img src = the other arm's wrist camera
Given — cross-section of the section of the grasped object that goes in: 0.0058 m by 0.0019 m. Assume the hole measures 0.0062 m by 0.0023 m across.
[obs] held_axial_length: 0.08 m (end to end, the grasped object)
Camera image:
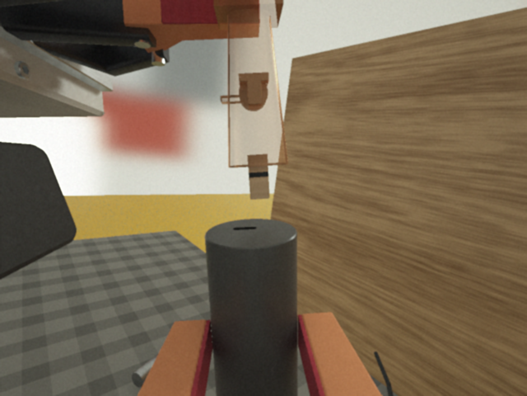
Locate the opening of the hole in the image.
(244, 228)
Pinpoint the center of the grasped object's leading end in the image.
(260, 198)
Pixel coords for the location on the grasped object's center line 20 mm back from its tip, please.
(255, 128)
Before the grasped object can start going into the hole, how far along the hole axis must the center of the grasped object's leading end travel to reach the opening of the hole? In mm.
6.1 mm
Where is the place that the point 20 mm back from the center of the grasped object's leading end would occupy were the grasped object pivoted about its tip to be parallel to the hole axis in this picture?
(257, 128)
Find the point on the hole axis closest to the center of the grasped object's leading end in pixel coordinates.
(243, 206)
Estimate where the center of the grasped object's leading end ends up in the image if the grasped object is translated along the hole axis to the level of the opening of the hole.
(260, 218)
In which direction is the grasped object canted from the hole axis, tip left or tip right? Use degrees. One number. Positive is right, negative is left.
2
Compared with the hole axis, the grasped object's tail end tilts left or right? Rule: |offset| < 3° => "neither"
neither
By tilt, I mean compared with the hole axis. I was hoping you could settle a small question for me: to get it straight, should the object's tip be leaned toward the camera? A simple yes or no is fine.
No
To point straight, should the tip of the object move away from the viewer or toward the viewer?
away
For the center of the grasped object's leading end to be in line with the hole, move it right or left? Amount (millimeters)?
left, 4.5 mm
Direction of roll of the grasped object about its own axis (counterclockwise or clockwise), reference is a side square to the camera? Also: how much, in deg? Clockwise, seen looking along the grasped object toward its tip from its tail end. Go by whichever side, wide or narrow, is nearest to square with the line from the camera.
counterclockwise, 2°
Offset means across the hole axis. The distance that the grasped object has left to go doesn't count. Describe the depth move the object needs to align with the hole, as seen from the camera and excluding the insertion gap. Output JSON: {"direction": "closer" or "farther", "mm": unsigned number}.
{"direction": "closer", "mm": 8.8}
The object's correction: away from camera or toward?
Toward the camera.
